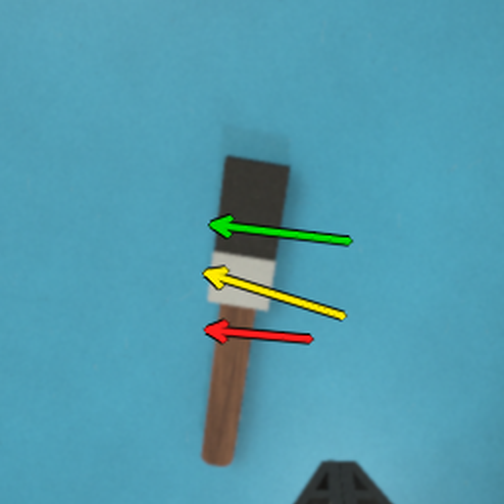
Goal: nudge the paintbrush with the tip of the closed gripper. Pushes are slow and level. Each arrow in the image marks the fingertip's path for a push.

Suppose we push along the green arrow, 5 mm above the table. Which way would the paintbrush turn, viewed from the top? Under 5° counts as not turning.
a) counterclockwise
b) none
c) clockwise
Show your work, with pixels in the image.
The push goes from (348, 241) to (213, 224).
In the image, it goes mostly left.
The center of mass is at (238, 308).
The push's line passes above the center of mass.
Pushing left, above the center of mass, turns it counterclockwise.
Answer: a
